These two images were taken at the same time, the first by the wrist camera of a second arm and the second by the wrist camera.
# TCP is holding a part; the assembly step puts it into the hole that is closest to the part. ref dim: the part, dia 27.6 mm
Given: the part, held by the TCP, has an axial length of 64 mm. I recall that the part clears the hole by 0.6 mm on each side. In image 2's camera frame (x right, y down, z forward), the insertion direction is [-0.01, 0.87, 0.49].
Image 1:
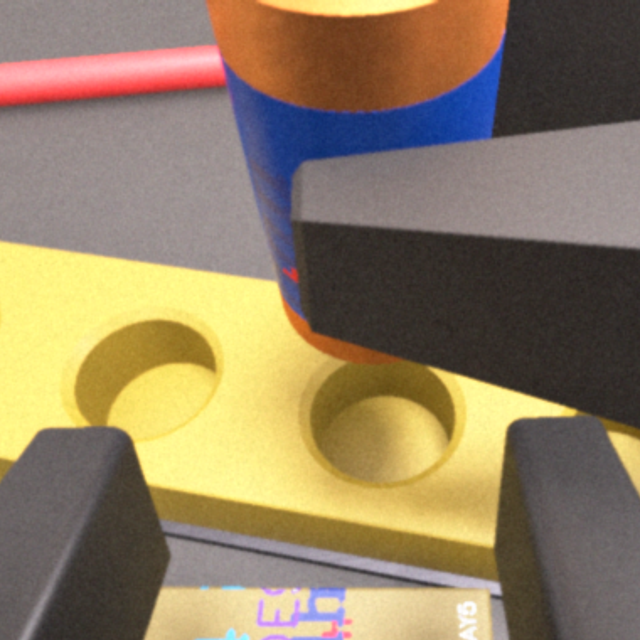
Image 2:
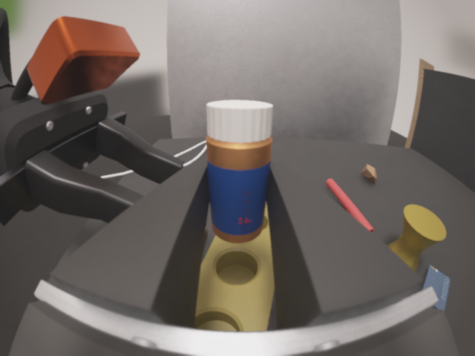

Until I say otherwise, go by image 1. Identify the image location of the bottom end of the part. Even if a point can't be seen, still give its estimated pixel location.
(376, 293)
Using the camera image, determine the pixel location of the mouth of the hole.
(382, 410)
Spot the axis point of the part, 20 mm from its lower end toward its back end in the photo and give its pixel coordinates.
(370, 191)
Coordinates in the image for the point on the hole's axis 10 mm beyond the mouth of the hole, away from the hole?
(380, 383)
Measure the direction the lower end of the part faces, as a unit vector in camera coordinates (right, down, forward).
[0.01, 0.49, 0.87]
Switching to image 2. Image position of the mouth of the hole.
(236, 265)
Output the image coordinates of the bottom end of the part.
(237, 227)
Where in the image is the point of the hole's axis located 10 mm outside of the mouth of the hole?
(236, 256)
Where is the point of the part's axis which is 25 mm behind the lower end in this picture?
(238, 188)
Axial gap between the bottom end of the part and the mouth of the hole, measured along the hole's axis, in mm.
36.0 mm
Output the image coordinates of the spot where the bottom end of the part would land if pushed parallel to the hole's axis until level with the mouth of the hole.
(236, 265)
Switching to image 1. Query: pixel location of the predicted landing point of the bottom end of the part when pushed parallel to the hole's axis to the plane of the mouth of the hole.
(382, 410)
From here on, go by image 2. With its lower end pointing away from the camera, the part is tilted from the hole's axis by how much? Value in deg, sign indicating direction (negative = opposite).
0.0
